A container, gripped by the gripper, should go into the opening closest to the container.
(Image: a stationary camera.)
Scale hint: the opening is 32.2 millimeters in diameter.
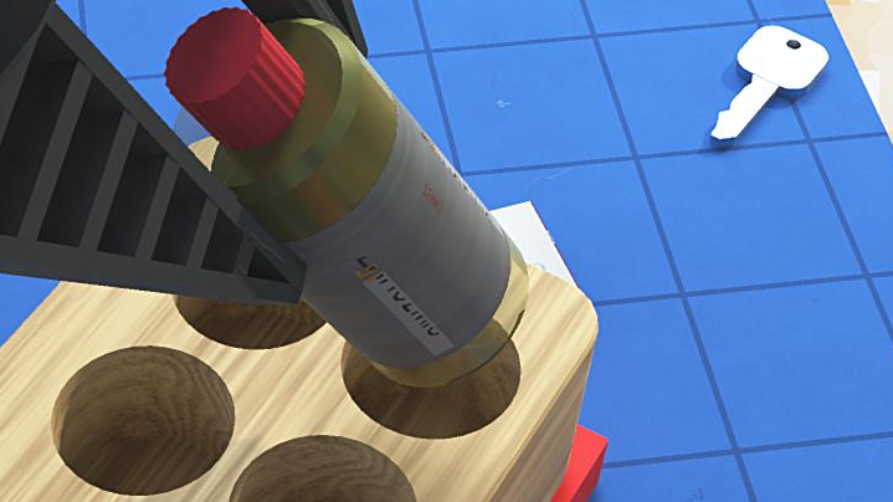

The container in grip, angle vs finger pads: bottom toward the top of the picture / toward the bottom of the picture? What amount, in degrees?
0°

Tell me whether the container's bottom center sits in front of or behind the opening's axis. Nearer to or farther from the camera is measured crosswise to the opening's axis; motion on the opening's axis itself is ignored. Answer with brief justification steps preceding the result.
Bottom at [447, 308], opening at [430, 365]
Gap along the axis ≈ 20.3 mm
Pushed straight in, it lands at [439, 380]
Its miss has a component of 14.0 px toward the viewer
Scale that way ≈ 4.48 px/mm
Offset = 14.0 / 4.48 = 3.1 mm
Answer: In front

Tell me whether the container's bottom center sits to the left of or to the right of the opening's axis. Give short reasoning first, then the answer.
Bottom at [447, 308], opening at [430, 365]
Gap along the axis ≈ 20.3 mm
Pushed straight in, it lands at [439, 380]
Its miss has a component of 10.1 px to the right
Scale that way ≈ 5.63 px/mm
Offset = 10.1 / 5.63 = 1.8 mm
Answer: Right

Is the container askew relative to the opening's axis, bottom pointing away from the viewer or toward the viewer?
Away
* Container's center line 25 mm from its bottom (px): [380, 236]
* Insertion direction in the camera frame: [0.00, 0.60, 0.80]
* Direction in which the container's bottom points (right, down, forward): [0.49, 0.43, 0.76]
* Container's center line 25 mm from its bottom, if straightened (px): [458, 207]
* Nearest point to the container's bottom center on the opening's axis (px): [438, 292]
